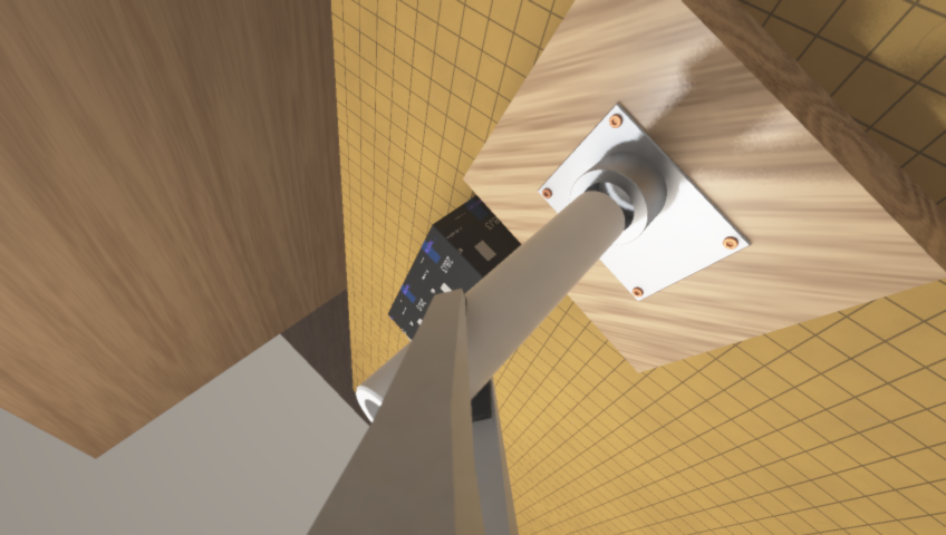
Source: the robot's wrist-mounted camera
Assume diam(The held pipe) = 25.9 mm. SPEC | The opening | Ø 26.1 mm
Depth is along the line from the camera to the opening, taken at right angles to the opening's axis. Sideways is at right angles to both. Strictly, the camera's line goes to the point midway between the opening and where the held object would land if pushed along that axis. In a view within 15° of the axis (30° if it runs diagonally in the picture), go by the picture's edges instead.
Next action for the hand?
It's lined up and straight, so push it straight in.
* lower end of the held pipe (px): (597, 217)
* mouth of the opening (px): (606, 208)
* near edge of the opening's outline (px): (624, 191)
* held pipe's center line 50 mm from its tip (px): (535, 278)
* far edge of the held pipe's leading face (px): (581, 233)
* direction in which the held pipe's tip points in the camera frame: [0.63, -0.53, 0.57]
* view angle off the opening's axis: 38°
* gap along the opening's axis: 9.0 mm
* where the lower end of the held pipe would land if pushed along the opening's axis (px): (606, 208)
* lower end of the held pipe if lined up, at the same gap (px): (597, 217)
